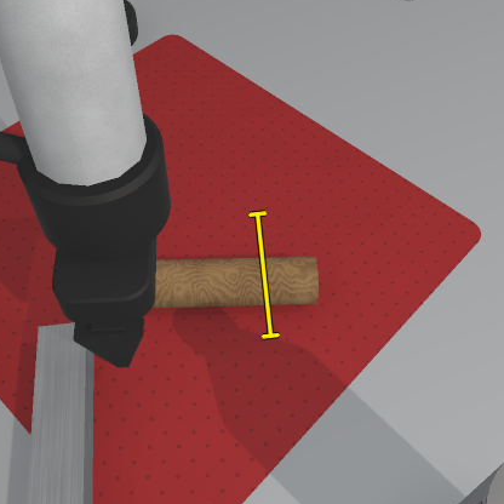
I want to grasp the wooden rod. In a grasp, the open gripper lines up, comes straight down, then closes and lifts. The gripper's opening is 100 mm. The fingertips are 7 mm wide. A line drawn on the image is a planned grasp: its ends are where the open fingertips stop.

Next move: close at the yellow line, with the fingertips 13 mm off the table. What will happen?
It's held firmly, and lifts cleanly.
